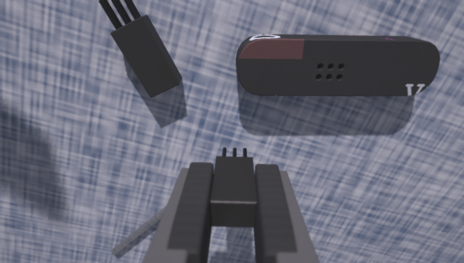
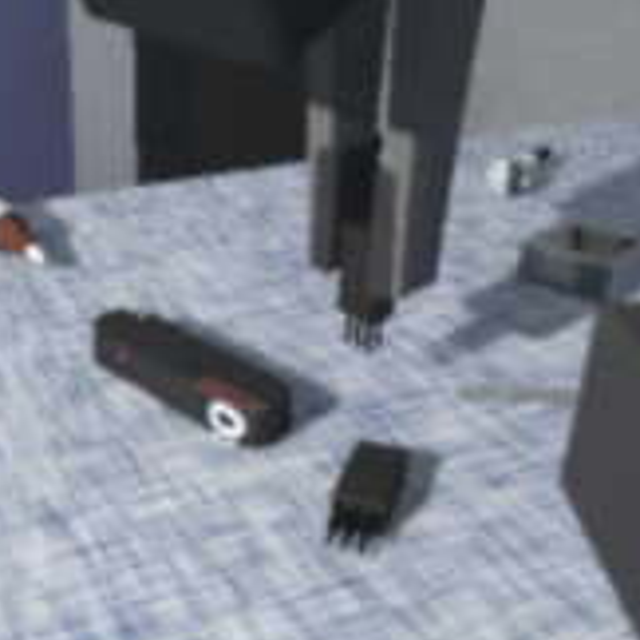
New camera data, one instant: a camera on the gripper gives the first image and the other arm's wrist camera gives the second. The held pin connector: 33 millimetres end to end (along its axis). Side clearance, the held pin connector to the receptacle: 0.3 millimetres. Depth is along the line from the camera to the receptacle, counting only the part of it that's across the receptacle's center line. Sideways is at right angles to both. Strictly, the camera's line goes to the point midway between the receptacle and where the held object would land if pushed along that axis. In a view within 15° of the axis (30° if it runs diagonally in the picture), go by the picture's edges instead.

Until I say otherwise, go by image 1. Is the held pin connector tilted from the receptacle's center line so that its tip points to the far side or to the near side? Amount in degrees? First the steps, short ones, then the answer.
Tip at [234, 153]
30 mm back along its center line: [233, 208]
If it were straight, that would be at [240, 211]
The difference has a component of 5.6 px to the near side
At about 3.2 px/mm, that's 5.6 / 3.2 = 1.7 mm
Its tail end leans asin(1.7 / 30) = 3° that way, so its tip points to the far side
Answer: 3 degrees to the far side

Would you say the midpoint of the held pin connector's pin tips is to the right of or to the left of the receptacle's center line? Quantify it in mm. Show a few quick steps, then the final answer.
Tip at [234, 153], receptacle at [329, 72]
Gap along the axis ≈ 5.7 mm
Pushed straight in, it lands at [233, 146]
Its miss has a component of 118.7 px left
Scale that way ≈ 2.91 px/mm
Offset = 118.7 / 2.91 = 40.8 mm
Answer: 40.8 mm left

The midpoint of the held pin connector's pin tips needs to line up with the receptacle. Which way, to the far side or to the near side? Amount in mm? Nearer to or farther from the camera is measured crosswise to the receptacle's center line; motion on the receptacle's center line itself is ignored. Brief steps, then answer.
Image 1: tip at [234, 153], receptacle at [329, 72]
Image 2: tip at [362, 346], receptacle at [196, 356]
Let g be the gap along the axis, d the offset away from image 1's camera, and s the offset to the right in image 1
s ≈ -40.8 mm
In image 1 it looks -7.9 mm out along the axis: 0.41 g + 0.81 d + 0.43 s = -7.9
In image 2 it looks 2.7 mm out along the axis: 0.89 g + 0.44 d + 0.15 s = 2.7
Solving: g = 5.4 mm, d = 9.2 mm
Answer: 9.2 mm to the near side

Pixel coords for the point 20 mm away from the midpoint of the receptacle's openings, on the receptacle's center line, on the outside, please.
[354, 90]

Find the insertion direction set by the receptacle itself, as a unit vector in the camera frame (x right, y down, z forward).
[-0.05, -0.44, 0.90]

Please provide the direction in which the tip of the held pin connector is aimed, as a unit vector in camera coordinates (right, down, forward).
[0.01, -0.41, 0.91]

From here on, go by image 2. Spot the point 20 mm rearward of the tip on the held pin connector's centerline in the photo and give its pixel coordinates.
[367, 274]

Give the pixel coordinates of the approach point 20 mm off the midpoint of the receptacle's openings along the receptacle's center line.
[196, 285]

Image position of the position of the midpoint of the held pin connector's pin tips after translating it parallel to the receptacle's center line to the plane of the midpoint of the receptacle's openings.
[361, 366]

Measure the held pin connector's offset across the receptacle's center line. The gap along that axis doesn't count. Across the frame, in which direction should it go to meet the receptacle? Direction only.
left

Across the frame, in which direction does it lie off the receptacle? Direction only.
right
